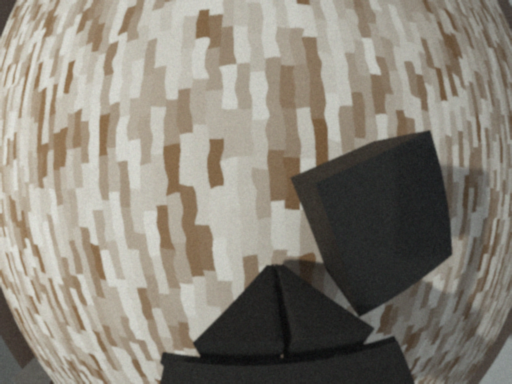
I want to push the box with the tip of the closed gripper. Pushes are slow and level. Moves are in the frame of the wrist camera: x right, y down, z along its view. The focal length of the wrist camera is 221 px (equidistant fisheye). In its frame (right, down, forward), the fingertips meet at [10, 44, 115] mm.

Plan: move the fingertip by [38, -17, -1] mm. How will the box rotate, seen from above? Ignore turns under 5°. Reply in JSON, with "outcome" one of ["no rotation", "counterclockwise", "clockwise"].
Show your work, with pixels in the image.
The push goes from [274, 272] to [342, 240].
In the image, it goes mostly right.
The center of mass is at [373, 215]. Projected to the push's height, it's at [360, 209].
The push's line passes below the center of mass.
Pushing right, below the center of mass, turns it counterclockwise.
Answer: {"outcome": "counterclockwise"}

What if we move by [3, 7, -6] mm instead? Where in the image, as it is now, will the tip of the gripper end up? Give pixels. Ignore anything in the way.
[280, 287]

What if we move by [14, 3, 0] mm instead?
[299, 276]
